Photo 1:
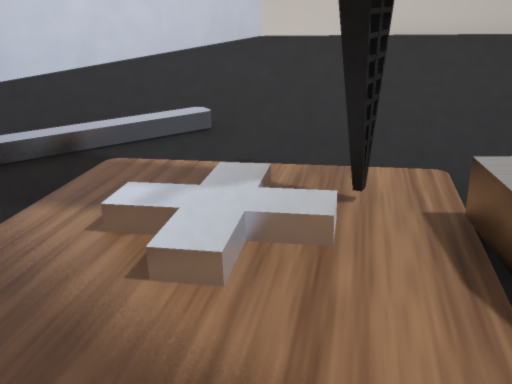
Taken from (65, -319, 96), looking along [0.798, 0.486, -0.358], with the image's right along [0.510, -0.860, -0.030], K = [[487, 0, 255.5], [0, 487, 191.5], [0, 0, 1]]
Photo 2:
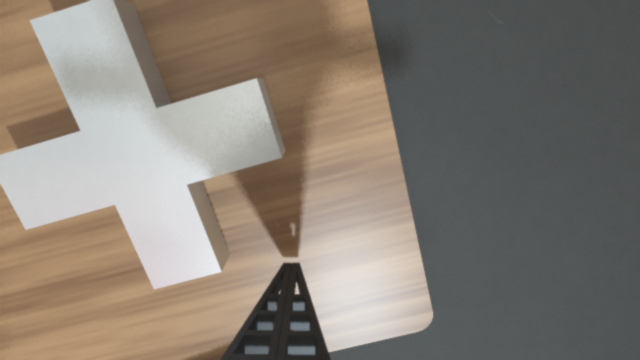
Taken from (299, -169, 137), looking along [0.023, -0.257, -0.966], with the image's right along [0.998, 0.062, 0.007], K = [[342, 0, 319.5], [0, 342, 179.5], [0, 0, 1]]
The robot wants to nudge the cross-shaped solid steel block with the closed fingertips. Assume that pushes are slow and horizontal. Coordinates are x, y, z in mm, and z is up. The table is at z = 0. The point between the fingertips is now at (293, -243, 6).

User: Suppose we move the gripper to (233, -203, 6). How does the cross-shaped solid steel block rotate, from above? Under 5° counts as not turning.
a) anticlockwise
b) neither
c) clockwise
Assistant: c

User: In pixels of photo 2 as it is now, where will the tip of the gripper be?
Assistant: (143, 167)

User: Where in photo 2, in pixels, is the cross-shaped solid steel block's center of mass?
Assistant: (144, 154)

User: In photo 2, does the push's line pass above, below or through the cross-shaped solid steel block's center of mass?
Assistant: Below it

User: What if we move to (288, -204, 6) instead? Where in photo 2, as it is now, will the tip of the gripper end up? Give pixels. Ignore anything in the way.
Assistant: (283, 178)

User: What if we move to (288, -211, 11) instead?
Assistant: (282, 198)
